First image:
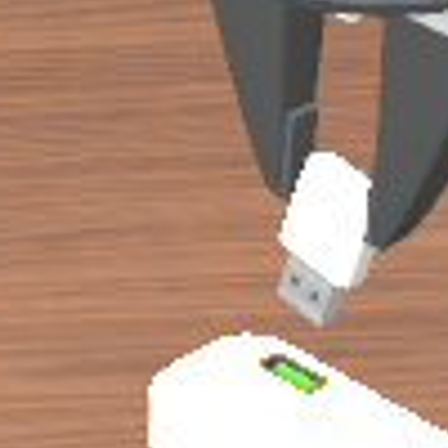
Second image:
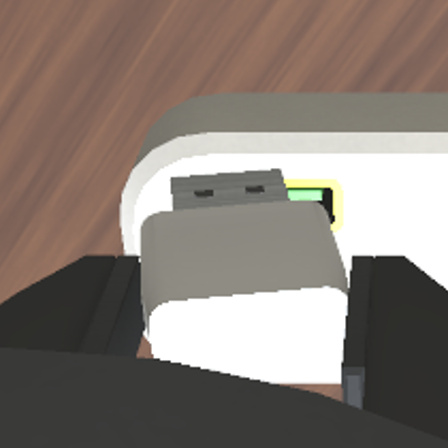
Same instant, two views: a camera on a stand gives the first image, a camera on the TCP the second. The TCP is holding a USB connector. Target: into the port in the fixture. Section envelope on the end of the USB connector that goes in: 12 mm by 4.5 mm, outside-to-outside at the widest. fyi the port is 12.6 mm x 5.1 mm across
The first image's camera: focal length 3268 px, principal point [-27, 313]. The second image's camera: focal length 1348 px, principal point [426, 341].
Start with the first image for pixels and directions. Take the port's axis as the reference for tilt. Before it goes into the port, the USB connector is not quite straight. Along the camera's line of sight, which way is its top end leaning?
Toward the camera
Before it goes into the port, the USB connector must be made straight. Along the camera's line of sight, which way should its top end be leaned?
Away from the camera
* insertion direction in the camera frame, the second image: [0.00, -0.55, 0.84]
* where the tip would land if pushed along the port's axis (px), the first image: [300, 350]
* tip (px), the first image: [304, 307]
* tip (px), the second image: [227, 191]
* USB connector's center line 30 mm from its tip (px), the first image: [345, 187]
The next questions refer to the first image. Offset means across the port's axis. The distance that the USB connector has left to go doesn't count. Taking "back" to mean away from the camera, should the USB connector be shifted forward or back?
forward
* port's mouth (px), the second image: [280, 205]
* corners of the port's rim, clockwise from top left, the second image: [225, 186], [333, 186], [334, 224], [228, 224]
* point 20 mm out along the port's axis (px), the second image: [263, 294]
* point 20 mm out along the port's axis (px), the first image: [300, 287]
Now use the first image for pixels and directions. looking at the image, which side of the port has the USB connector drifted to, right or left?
right
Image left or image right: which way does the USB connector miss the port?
Image right
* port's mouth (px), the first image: [293, 372]
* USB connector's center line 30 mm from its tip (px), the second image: [250, 318]
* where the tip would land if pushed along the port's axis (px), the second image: [238, 151]
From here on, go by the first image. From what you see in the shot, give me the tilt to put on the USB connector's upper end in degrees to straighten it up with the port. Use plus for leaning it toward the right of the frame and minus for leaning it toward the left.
-11°
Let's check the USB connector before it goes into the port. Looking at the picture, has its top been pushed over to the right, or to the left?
Right
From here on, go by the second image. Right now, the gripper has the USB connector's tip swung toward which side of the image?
Left
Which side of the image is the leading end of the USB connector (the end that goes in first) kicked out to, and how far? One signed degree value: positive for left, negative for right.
10°
